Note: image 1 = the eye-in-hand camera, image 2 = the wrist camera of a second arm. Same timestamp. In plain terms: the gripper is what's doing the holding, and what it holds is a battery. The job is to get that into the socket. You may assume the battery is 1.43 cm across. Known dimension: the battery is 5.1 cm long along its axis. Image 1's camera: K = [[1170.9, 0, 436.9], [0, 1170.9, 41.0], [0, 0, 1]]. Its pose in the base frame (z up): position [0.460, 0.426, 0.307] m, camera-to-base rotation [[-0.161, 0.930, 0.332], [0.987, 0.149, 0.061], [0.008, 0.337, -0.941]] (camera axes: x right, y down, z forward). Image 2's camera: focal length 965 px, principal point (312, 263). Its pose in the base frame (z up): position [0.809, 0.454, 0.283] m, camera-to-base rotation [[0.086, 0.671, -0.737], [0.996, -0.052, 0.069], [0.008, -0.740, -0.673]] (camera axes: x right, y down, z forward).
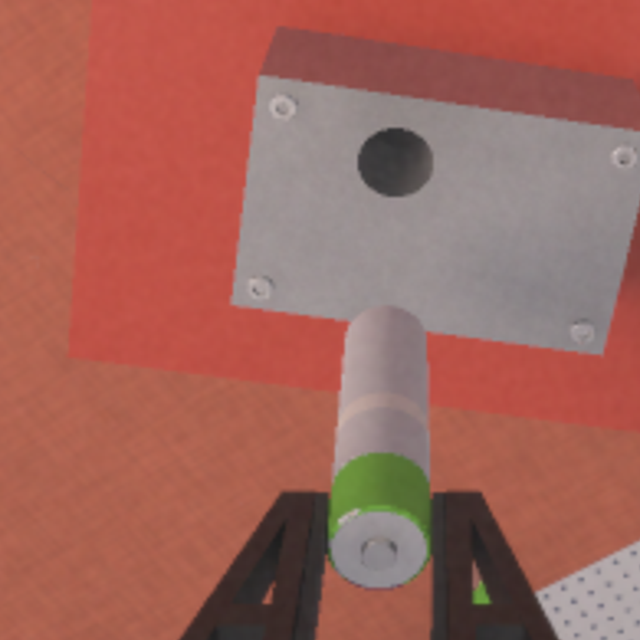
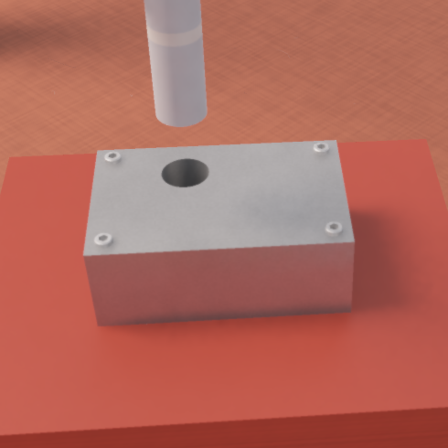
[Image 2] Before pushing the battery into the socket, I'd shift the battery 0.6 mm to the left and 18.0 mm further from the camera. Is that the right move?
Yes. It's already straight, so go ahead.
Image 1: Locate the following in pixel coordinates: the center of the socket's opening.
(395, 163)
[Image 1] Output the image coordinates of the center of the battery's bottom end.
(386, 339)
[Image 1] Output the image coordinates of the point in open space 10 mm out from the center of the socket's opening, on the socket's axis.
(394, 186)
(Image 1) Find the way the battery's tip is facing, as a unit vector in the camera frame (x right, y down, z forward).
[-0.02, -0.33, 0.94]
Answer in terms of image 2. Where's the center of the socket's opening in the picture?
(185, 172)
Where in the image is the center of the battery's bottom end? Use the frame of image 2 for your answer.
(181, 113)
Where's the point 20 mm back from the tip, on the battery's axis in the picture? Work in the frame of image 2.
(176, 50)
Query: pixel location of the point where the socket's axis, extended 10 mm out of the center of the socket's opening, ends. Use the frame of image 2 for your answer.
(182, 146)
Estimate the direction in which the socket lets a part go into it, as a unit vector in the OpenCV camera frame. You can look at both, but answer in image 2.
[-0.01, 0.74, 0.67]
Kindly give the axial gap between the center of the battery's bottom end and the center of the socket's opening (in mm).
33.9
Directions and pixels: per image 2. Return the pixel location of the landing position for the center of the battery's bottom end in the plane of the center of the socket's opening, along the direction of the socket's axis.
(190, 207)
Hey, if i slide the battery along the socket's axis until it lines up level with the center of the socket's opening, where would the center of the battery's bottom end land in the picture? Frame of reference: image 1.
(391, 243)
